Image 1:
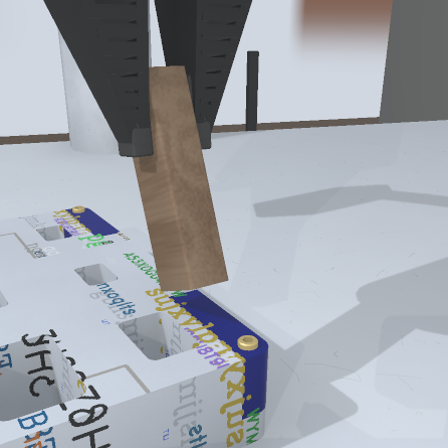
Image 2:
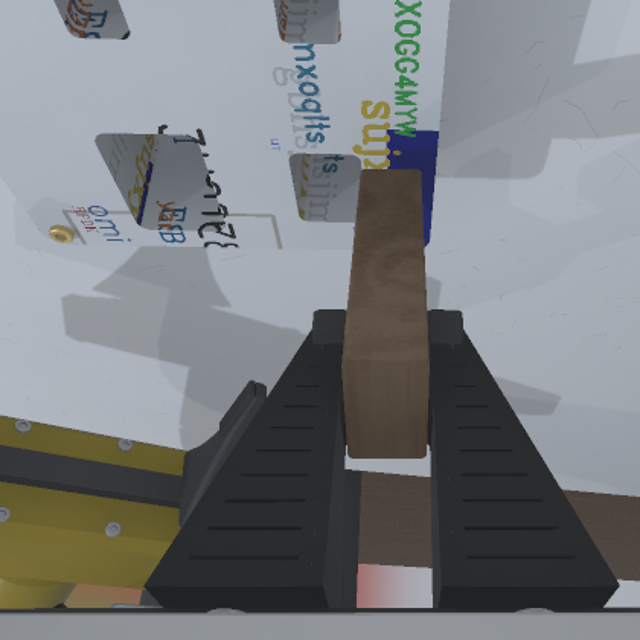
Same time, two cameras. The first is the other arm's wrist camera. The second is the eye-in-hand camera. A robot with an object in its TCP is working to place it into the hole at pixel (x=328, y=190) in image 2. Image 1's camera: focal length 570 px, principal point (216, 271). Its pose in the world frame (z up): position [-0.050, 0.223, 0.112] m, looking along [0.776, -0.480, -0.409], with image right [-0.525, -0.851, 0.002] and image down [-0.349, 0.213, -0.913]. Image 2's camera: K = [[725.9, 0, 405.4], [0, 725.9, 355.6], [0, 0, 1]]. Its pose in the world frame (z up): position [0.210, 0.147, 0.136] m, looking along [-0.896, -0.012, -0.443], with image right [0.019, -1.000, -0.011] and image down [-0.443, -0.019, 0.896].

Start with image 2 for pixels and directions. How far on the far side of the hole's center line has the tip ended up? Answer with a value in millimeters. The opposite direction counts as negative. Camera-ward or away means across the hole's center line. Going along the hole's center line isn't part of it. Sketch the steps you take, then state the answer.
Image 2: tip at (391, 214), hole at (328, 190)
Image 1: tip at (193, 286), hole at (157, 334)
Let g be the gap along the axis, d the offset away from image 2's camera, and s the offset to the right in image 2
s ≈ 14.1 mm
In image 2 it looks 3.7 mm out along the axis: 0.78 g + 0.63 d - 0.03 s = 3.7
In image 1 it looks 13.5 mm out along the axis: 0.86 g - 0.47 d + 0.18 s = 13.5
Solving: g = 9.7 mm, d = -5.5 mm
Final answer: -5.5
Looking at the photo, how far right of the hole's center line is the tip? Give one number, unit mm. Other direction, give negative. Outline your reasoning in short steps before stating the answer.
Tip at (391, 214), hole at (328, 190)
Gap along the axis ≈ 9.7 mm
Pushed straight in, it lands at (391, 178)
Its miss has a component of 62.9 px right
Scale that way ≈ 4.46 px/mm
Offset = 62.9 / 4.46 = 14.1 mm
Final answer: 14.1
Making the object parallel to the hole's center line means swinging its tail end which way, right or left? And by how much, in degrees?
Right, 1°
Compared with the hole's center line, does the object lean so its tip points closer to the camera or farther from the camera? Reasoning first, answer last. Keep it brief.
If it were straight, the object would be seen about 53° from end-on
It's seen about 29° from end-on
Its tail end leans 53 - 29 = 24° closer to the camera, so its tip points farther from the camera
Final answer: Farther
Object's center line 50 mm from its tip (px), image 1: (158, 117)
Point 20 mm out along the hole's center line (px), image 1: (154, 269)
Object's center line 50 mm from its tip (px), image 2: (387, 365)
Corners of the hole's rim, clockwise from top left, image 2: (287, 153), (360, 154), (364, 222), (299, 221)
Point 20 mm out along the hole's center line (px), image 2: (323, 264)
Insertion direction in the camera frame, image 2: [0.01, -0.90, 0.44]
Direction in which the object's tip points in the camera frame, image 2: [0.00, -0.64, 0.76]
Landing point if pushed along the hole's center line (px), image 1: (194, 315)
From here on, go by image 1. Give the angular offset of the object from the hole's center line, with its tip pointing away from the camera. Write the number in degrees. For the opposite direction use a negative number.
-21
